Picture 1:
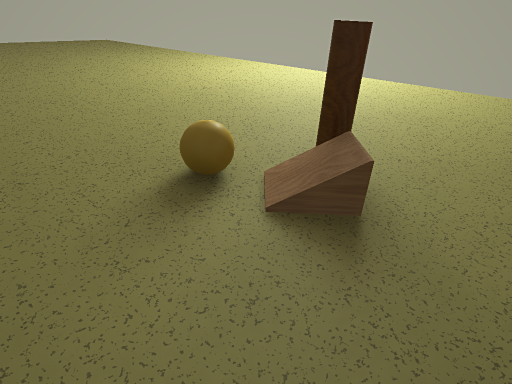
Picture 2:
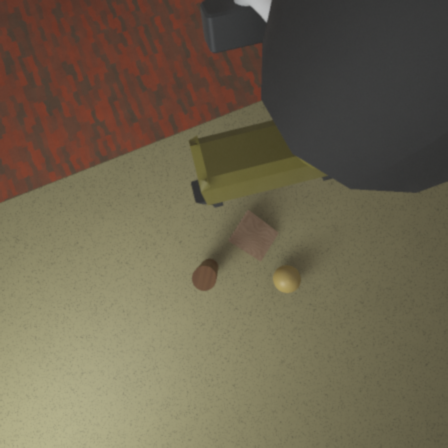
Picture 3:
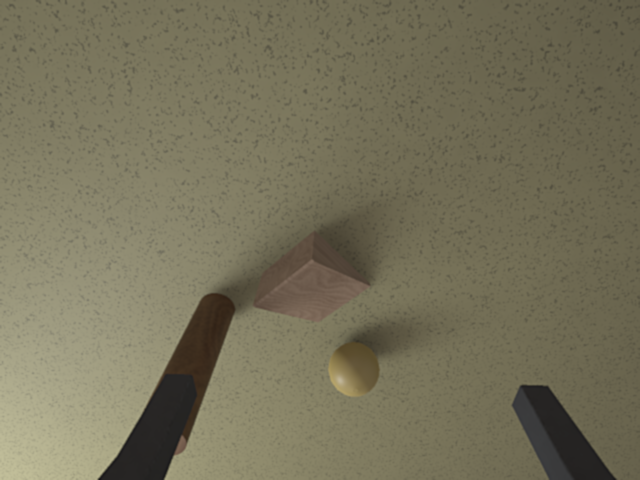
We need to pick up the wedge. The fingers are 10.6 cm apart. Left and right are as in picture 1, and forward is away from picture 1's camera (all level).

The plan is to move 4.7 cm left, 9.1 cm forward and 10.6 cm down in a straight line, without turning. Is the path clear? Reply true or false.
false
